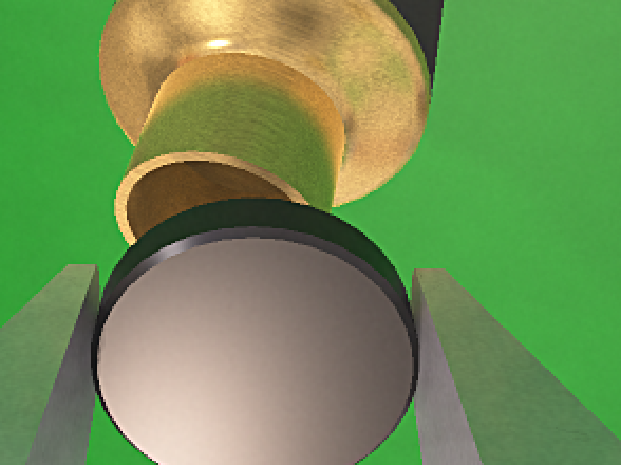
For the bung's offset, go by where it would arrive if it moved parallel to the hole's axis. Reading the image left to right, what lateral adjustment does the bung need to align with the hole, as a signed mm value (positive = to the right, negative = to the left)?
-7.3 mm
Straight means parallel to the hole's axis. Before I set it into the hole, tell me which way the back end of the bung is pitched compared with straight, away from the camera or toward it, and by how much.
Toward the camera by 19°
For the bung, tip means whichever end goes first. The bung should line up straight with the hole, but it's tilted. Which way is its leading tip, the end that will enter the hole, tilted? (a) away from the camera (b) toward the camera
a
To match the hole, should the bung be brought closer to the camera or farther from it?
Farther
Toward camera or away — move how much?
8.0 mm away from the camera.
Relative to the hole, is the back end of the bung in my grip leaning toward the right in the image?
Yes
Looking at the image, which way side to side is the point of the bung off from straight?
Left
